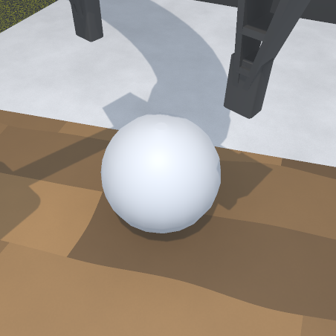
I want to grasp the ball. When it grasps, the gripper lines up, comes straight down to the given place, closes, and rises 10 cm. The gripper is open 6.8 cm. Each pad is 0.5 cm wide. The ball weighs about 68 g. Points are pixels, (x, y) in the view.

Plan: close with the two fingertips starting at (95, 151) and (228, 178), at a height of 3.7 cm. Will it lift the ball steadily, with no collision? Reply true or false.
true
